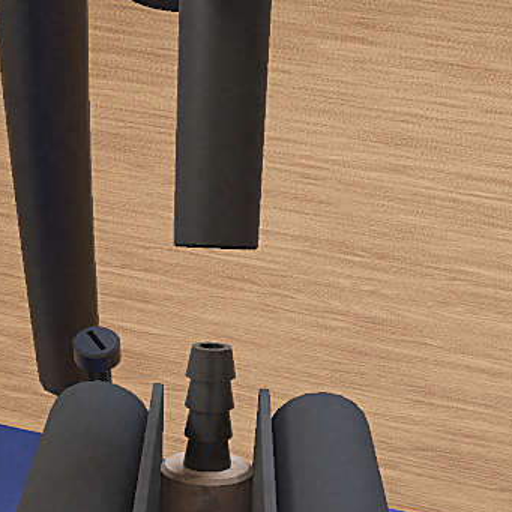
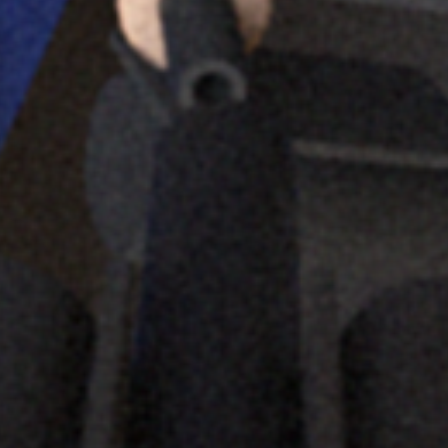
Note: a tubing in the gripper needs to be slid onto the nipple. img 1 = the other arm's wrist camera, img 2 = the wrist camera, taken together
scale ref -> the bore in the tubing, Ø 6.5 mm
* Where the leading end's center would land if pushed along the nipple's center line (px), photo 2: (211, 91)
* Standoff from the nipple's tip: 11.0 mm
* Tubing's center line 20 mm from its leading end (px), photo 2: (219, 314)
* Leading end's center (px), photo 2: (224, 163)
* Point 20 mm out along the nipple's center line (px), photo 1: (219, 160)
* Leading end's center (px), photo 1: (215, 248)
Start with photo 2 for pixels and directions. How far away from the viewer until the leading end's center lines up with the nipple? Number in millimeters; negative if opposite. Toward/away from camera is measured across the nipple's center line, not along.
0.0
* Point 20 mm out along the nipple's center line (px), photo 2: (237, 229)
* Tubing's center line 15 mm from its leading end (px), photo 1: (221, 100)
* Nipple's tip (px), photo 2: (212, 91)
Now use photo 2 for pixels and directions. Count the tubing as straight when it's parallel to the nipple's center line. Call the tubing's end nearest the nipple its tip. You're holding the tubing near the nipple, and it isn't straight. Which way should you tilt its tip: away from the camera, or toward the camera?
toward
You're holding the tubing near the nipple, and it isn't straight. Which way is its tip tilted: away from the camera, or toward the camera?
away
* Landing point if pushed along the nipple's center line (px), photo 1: (211, 346)
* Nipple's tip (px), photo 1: (211, 346)
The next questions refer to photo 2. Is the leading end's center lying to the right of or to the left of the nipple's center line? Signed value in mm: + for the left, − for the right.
0.0
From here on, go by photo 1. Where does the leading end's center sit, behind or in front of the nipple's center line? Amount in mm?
0.0 mm
